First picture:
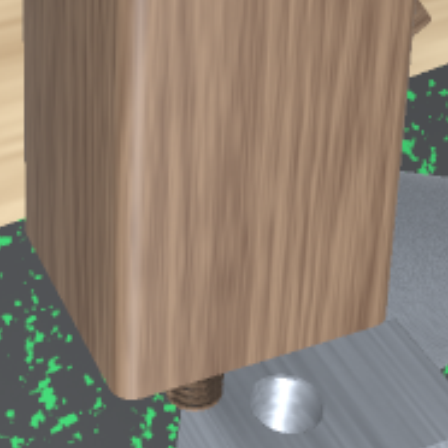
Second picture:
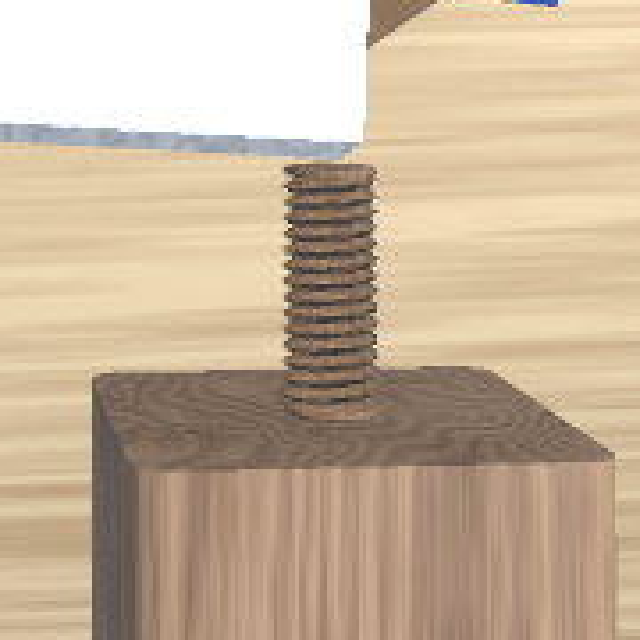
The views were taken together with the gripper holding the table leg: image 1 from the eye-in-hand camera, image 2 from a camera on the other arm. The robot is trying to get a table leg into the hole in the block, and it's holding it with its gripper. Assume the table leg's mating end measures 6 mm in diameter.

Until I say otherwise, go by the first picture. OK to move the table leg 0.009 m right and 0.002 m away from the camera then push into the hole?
Not yet. Swing the table leg's tail end 4° right, pivoting on its tip. Then make that move, and slide it straight in.
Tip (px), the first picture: [193, 391]
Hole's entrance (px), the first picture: [286, 403]
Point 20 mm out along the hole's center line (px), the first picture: [313, 241]
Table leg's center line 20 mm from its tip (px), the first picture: [200, 224]
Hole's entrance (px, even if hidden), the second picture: [198, 146]
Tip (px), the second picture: [330, 166]
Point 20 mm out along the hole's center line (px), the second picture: [180, 496]
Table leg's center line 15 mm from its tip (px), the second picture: [330, 415]
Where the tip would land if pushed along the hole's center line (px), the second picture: [330, 152]
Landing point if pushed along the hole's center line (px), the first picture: [193, 398]
